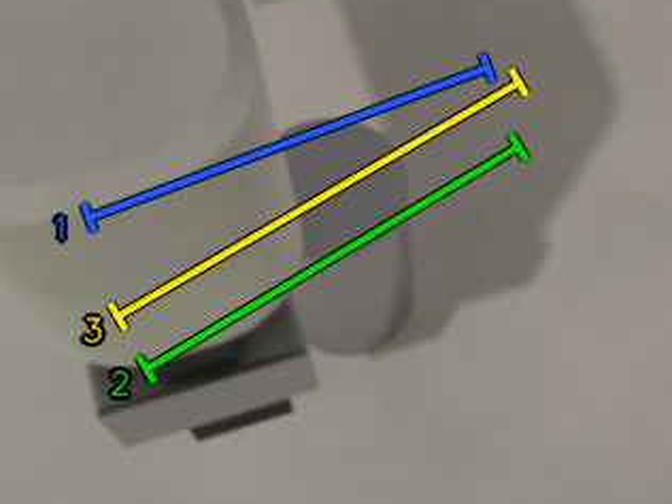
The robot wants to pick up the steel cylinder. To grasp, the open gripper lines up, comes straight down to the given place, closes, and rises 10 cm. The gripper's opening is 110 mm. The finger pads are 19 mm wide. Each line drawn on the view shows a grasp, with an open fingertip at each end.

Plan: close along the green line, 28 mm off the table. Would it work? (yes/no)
yes
